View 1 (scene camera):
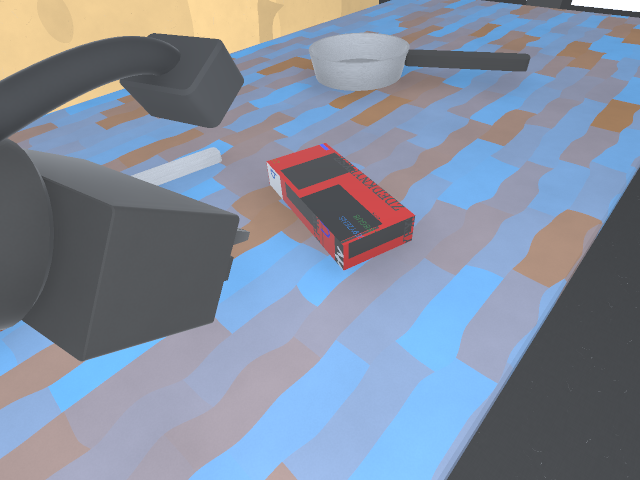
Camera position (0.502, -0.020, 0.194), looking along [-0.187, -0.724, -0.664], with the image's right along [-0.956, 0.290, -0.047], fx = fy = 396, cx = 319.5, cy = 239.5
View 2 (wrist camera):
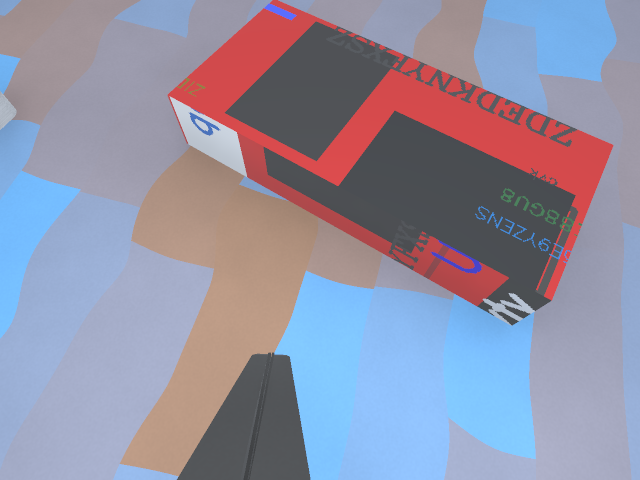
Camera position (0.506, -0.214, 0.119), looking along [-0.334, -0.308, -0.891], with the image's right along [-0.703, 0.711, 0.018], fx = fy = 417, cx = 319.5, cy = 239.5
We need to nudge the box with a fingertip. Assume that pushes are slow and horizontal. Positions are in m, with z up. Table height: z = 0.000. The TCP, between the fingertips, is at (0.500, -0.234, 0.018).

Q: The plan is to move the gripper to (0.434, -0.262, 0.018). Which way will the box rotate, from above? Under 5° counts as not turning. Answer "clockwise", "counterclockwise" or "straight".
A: straight

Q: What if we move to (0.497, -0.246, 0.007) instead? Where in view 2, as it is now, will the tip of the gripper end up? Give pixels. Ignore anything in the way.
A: (254, 332)
